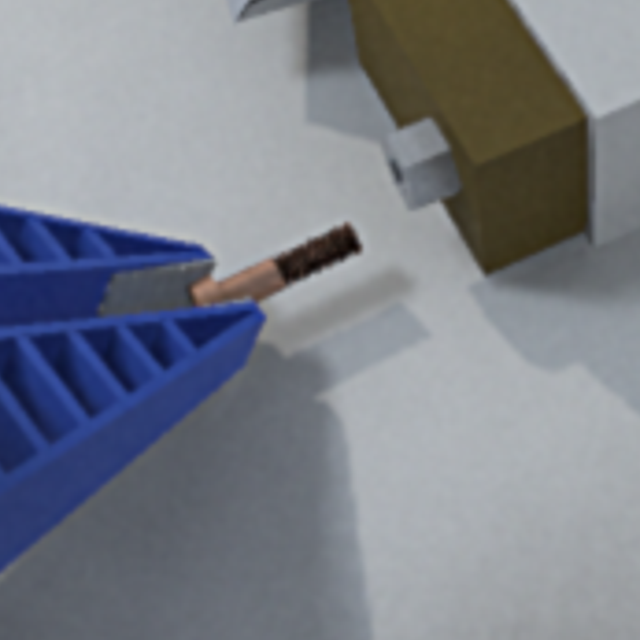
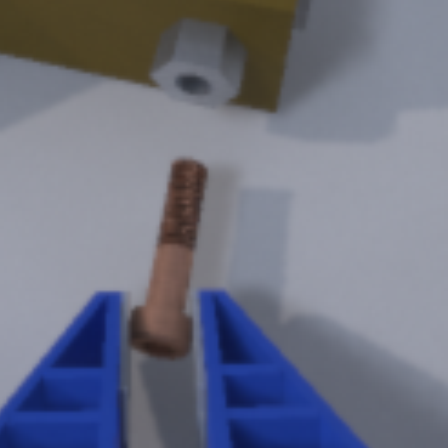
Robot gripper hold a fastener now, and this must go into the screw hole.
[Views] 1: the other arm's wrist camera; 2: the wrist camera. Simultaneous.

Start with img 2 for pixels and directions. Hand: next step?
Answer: Swing the fastener's back end 3° left, pivoting on its tip. Move the fastener 2 mm left and 7 mm toward the camera. Then slide it straight in.
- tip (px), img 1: (355, 236)
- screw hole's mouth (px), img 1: (397, 175)
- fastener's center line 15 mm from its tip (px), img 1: (255, 283)
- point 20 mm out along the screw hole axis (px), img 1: (259, 233)
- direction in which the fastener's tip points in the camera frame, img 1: [0.89, -0.41, 0.20]
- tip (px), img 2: (190, 166)
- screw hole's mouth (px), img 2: (193, 84)
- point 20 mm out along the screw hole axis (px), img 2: (158, 227)
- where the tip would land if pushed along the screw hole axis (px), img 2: (202, 115)
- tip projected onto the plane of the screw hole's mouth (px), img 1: (407, 214)
